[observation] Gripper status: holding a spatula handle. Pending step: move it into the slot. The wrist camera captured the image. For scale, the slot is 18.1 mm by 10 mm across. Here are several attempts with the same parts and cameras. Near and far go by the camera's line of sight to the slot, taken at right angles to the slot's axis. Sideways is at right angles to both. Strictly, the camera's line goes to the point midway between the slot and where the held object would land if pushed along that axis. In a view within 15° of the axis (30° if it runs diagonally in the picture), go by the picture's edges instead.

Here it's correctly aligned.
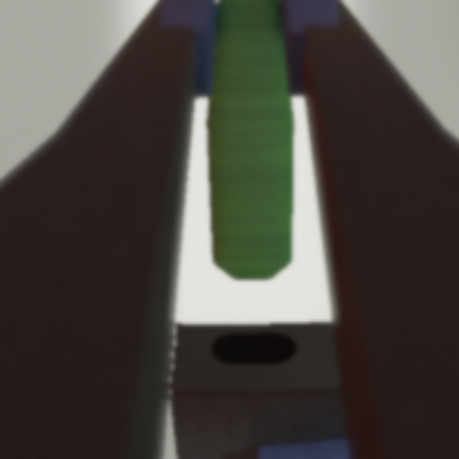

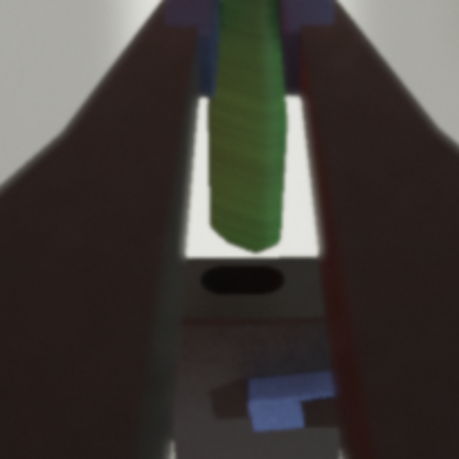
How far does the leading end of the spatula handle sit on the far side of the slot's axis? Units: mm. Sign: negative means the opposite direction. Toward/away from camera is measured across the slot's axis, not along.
-0.6
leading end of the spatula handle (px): (244, 241)

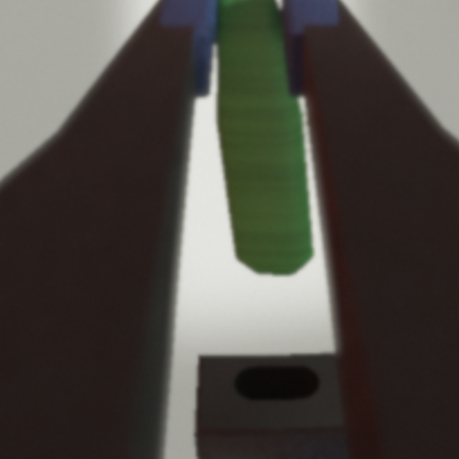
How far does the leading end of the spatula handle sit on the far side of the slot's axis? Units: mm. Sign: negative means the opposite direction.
+7.9
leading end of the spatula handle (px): (275, 268)

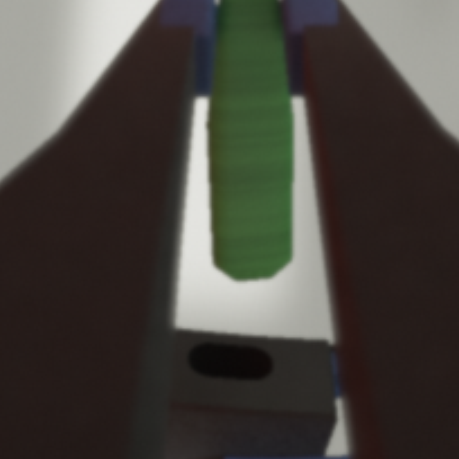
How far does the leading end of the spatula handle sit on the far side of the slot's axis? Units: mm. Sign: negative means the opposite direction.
+4.6
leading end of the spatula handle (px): (252, 273)

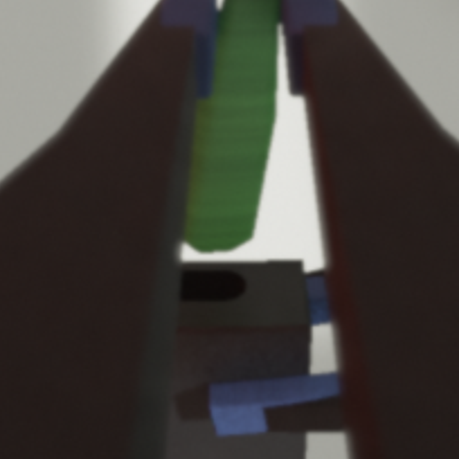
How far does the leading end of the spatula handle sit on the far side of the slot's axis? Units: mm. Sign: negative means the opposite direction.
0.0
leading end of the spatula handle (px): (214, 245)

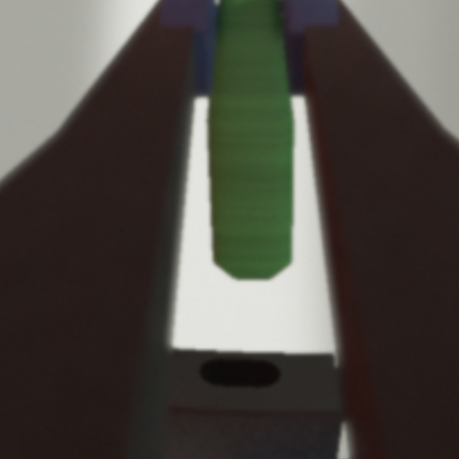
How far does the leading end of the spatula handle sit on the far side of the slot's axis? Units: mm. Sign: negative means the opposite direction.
-6.6
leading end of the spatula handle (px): (252, 273)

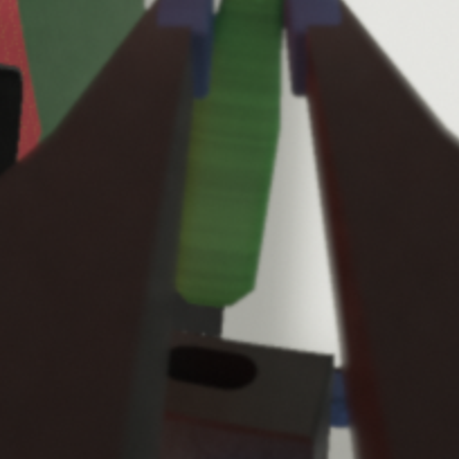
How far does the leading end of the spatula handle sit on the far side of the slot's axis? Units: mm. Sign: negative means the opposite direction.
+8.1
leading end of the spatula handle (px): (209, 299)

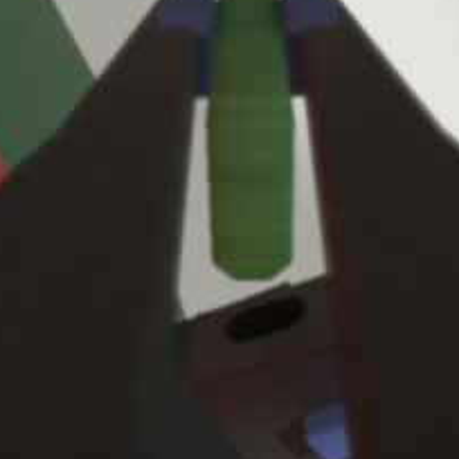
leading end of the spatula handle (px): (252, 273)
